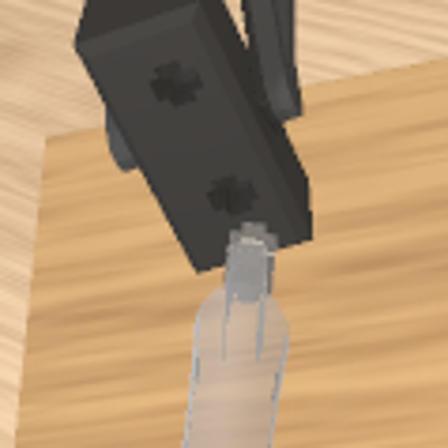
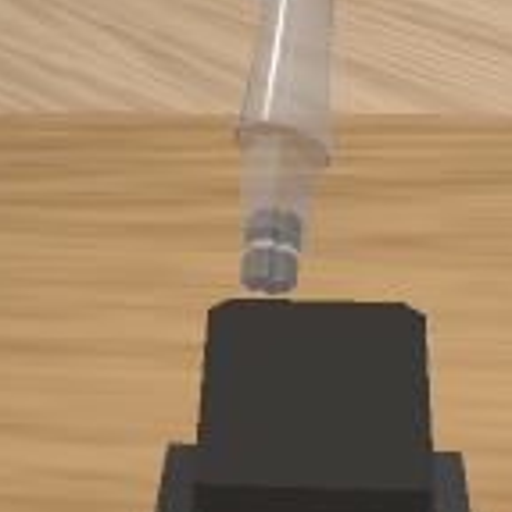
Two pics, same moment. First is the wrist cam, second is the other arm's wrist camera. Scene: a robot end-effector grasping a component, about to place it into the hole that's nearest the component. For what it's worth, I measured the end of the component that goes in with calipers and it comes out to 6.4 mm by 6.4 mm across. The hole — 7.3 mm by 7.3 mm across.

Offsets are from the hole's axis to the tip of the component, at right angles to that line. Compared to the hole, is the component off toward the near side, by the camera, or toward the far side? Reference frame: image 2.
Toward the near side, 1.3 mm.
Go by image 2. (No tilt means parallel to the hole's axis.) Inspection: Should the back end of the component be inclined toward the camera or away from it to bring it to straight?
The back end should be inclined 4° away from the camera.
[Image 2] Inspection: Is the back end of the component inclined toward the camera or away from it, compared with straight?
The back end is inclined 4° toward the camera.
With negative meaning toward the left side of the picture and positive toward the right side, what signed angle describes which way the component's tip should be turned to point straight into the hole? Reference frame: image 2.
+4°
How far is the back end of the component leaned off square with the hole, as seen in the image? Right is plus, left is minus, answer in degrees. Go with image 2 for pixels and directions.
4°
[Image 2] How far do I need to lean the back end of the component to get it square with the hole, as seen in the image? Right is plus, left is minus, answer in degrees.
-4°
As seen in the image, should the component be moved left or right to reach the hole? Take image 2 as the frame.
Right
